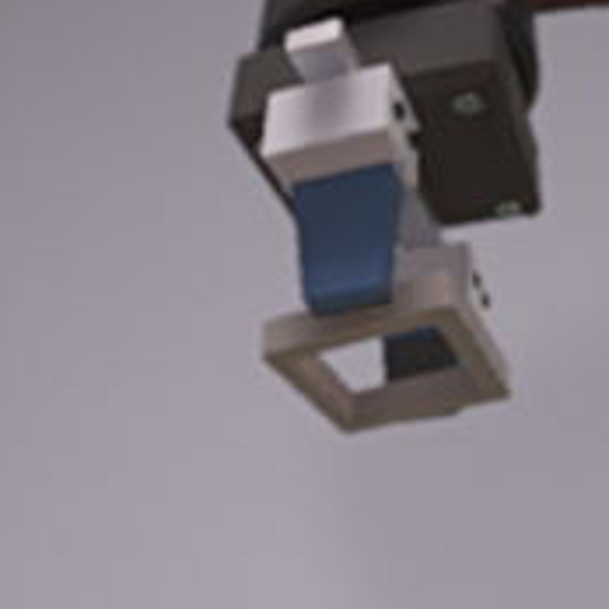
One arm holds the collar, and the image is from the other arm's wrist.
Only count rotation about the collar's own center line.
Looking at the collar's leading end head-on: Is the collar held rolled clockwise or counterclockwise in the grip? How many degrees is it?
4 degrees counterclockwise

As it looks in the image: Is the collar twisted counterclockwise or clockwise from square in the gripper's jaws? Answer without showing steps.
Counterclockwise

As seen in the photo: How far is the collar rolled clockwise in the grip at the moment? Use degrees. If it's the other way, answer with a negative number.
-4

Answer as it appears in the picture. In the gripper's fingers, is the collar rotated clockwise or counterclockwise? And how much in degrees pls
4 degrees counterclockwise
